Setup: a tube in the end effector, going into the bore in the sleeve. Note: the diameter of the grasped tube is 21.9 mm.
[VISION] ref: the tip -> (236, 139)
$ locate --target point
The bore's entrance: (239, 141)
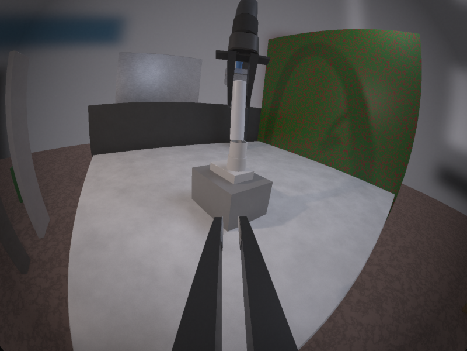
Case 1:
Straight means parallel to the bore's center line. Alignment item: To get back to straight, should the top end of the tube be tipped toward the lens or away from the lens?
The top end should be tipped 10° toward the lens.
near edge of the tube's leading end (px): (236, 140)
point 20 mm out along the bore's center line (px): (240, 129)
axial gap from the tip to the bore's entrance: 3.0 mm
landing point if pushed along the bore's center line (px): (236, 141)
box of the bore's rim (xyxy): [231, 139, 246, 143]
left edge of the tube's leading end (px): (229, 139)
